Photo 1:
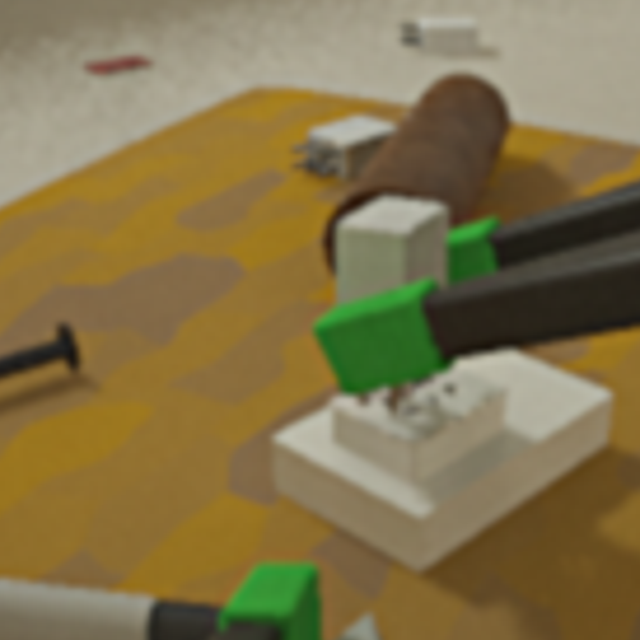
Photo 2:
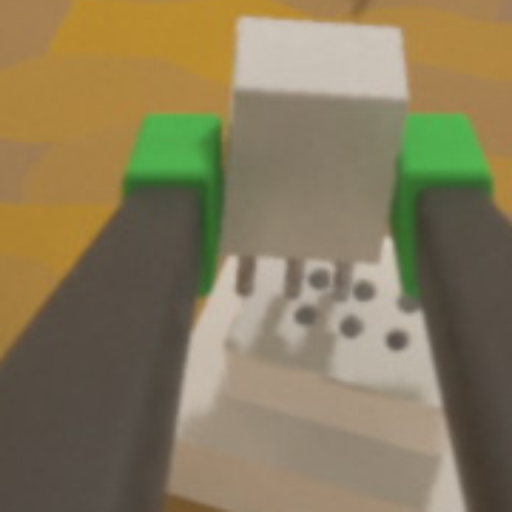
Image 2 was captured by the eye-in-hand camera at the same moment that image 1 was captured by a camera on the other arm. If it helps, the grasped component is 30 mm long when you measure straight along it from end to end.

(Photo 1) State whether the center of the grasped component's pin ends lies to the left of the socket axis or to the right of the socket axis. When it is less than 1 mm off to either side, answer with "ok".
Left

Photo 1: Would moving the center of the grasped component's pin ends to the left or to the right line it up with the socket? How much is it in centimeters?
0.5 cm right

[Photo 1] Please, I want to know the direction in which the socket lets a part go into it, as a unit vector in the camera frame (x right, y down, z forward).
[-0.07, 0.86, 0.51]

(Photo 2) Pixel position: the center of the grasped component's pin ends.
[292, 274]

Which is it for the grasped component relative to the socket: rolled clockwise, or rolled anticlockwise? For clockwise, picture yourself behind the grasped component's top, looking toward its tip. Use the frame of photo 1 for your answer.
Anticlockwise

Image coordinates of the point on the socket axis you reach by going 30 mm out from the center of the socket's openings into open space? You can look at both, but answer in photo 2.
[368, 105]

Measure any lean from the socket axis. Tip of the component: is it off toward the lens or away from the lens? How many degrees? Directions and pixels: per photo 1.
Toward the lens, 5°

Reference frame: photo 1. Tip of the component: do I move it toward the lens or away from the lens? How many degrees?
Away from the lens, 5°

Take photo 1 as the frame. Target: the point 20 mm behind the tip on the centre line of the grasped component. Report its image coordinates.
[392, 277]

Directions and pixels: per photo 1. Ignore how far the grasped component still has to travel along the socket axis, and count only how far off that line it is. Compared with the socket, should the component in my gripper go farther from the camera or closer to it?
It should go farther from the camera.

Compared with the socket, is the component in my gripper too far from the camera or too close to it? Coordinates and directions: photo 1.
It's too close to the camera.

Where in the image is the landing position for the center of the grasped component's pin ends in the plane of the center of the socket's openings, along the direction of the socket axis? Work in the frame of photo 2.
[291, 294]

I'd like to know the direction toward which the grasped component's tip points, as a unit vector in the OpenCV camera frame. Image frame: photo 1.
[-0.05, 0.90, 0.43]

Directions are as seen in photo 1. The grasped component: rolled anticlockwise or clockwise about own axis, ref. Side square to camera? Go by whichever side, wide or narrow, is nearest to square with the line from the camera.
Clockwise

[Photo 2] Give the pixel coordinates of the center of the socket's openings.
[357, 308]

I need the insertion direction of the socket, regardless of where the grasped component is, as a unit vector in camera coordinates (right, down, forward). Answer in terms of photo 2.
[-0.01, 0.80, 0.60]

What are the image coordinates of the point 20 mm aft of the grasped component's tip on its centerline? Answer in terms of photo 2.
[310, 136]

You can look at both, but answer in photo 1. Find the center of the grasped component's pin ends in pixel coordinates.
[391, 394]

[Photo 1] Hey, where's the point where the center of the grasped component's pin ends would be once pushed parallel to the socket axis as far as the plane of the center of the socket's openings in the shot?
[391, 411]

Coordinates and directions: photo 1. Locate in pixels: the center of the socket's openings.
[419, 394]
